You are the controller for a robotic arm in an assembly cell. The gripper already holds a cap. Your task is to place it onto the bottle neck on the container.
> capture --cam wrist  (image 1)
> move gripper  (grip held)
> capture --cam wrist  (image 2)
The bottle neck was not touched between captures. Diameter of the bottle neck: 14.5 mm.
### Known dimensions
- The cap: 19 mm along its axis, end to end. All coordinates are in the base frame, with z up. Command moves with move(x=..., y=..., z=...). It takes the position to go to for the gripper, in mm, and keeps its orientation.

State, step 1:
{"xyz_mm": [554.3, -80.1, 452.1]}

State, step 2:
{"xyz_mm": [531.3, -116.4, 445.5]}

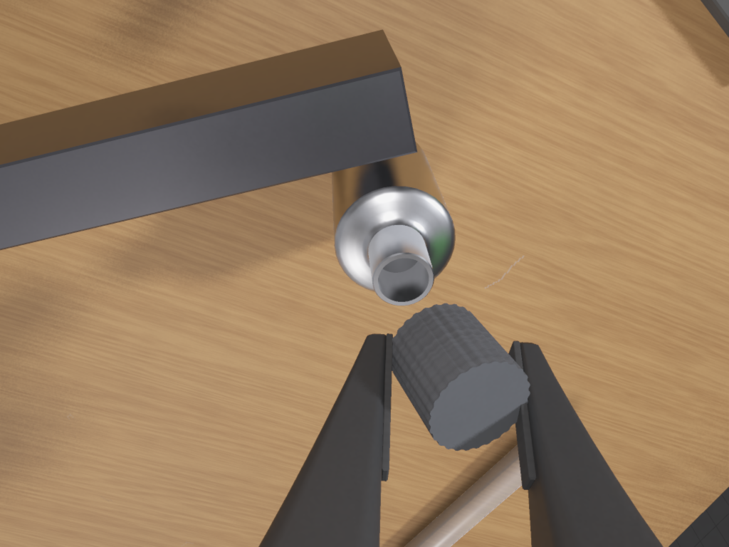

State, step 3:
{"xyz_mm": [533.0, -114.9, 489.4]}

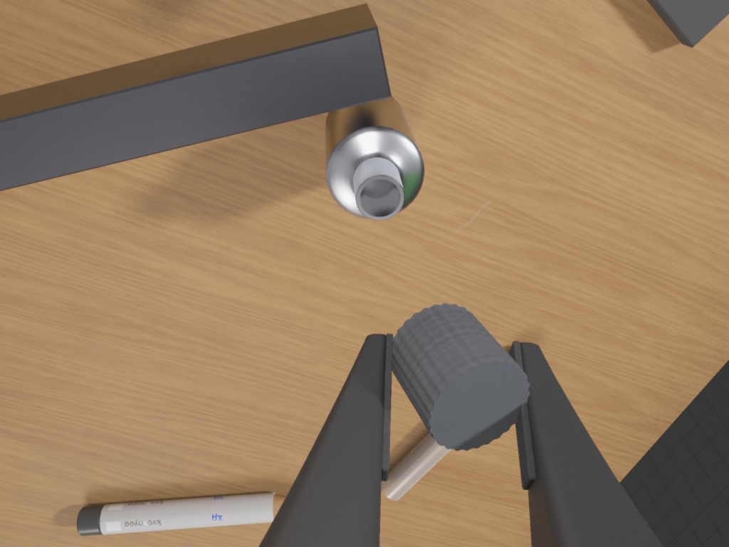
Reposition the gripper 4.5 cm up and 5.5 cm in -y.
move(x=533.0, y=-169.9, z=534.4)

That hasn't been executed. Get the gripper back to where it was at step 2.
move(x=531.3, y=-116.4, z=445.5)
